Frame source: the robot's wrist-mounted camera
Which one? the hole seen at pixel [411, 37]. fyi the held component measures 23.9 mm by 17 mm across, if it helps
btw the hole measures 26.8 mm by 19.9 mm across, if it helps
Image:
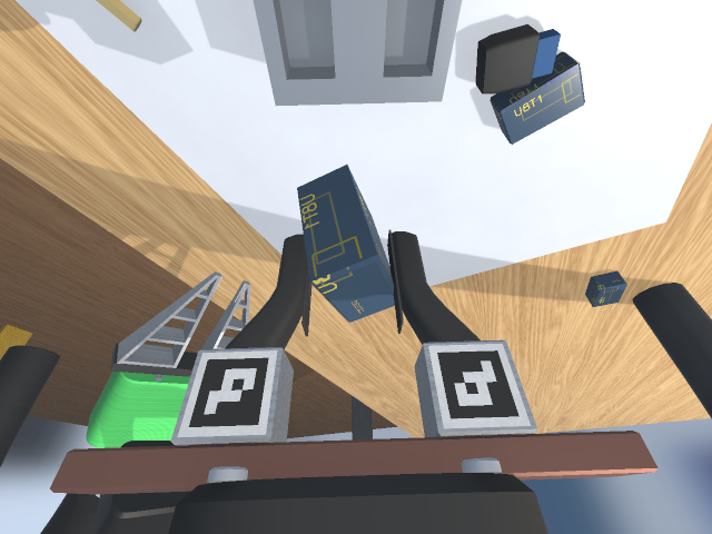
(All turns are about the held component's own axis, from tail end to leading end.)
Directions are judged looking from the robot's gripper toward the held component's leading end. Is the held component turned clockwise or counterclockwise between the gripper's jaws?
Counterclockwise

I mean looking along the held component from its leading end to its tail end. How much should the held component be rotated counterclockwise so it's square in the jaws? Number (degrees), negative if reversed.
20

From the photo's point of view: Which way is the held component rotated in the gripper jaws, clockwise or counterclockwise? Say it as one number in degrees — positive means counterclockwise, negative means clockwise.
20

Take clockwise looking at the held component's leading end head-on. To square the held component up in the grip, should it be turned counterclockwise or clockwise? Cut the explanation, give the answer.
Counterclockwise
